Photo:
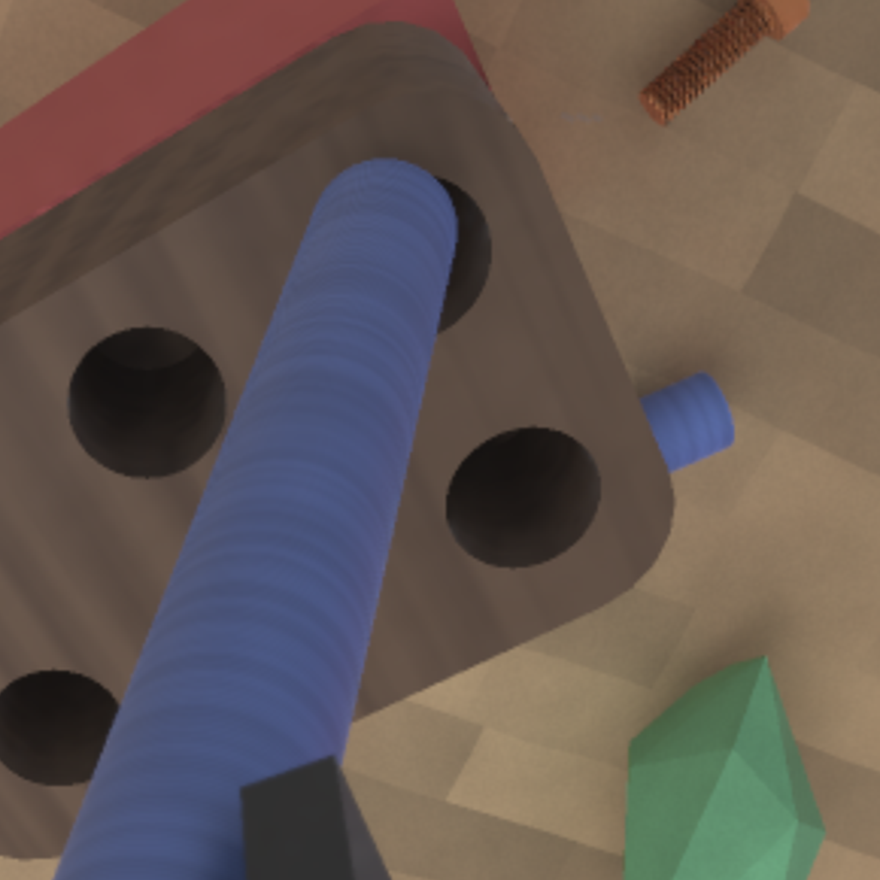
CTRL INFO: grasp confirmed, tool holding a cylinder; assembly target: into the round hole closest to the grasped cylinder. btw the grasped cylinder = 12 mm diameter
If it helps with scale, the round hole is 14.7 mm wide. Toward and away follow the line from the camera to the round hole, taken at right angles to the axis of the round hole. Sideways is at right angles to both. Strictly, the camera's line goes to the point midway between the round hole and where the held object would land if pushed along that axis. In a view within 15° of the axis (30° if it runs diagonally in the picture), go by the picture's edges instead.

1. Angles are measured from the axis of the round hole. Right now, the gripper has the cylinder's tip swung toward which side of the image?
Right

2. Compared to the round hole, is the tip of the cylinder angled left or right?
Right.

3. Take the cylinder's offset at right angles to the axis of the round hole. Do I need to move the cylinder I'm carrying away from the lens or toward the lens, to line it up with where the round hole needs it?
I need to move it away from the lens.

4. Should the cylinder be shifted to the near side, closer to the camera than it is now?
No

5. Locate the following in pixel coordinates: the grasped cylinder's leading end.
(383, 232)

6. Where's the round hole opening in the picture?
(407, 261)

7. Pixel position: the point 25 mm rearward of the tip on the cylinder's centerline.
(341, 370)

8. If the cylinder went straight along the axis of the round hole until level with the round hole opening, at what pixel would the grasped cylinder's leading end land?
(375, 211)

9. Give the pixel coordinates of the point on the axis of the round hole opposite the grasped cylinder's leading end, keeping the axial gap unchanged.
(415, 282)
